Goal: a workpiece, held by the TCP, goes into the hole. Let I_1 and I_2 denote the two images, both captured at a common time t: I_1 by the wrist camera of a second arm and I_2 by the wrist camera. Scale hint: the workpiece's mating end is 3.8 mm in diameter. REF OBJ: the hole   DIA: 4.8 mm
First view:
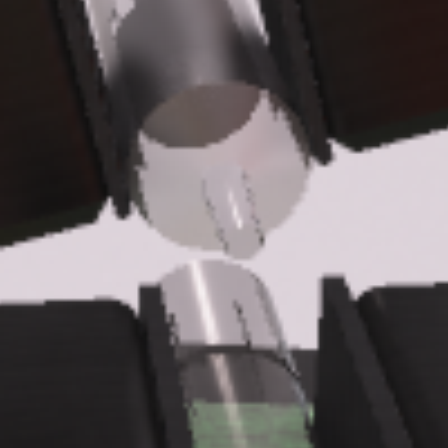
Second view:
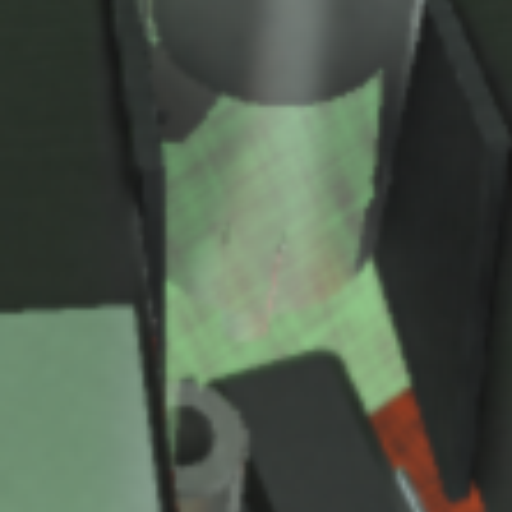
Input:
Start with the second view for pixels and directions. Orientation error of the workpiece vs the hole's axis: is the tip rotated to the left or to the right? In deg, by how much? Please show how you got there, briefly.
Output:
Tip at (245, 322)
20 mm back along its center line: (263, 139)
If it were straight, that would be at (265, 138)
The difference has a component of 2.0 px to the left
At about 17.44 px/mm, that's 2.0 / 17.44 = 0.1 mm
Its rear end leans asin(0.1 / 20) = 0° that way
So: 0°

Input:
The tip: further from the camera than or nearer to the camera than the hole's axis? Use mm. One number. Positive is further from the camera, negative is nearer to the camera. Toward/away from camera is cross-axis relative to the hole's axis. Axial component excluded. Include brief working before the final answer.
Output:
The second view: tip at (245, 322), hole at (181, 435)
The first view: tip at (243, 242), hole at (205, 318)
Let g be the gap along the axis, d the offset away from the second view's camera, and s the offset to the right in the second view
s ≈ 3.6 mm
In the second view it looks 7.6 mm out along the axis: 0.47 g + 0.88 d - 0.03 s = 7.6
In the first view it looks 4.7 mm out along the axis: 0.51 g - 0.84 d + 0.17 s = 4.7
Solving: g = 11.9 mm, d = 2.4 mm
So: +2.4

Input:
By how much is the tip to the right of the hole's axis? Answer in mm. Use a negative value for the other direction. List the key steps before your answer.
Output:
Tip at (245, 322), hole at (181, 435)
Gap along the axis ≈ 11.9 mm
Pushed straight in, it lands at (235, 411)
Its miss has a component of 51.1 px to the right
Scale that way ≈ 14.2 px/mm
Offset = 51.1 / 14.2 = 3.6 mm
So: +3.6

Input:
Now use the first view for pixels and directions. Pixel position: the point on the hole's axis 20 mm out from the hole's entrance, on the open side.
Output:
(174, 190)

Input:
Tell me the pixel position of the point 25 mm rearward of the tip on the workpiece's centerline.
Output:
(200, 109)

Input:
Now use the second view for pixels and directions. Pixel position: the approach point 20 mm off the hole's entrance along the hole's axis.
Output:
(192, 280)

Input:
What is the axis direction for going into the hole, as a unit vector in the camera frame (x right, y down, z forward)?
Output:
[-0.01, 0.65, 0.76]

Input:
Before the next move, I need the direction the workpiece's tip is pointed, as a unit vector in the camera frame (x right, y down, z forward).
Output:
[0.00, 0.65, 0.76]

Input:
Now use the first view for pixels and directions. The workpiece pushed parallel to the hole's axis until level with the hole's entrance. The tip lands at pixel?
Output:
(268, 323)

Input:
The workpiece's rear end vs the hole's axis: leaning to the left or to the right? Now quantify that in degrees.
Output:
0°
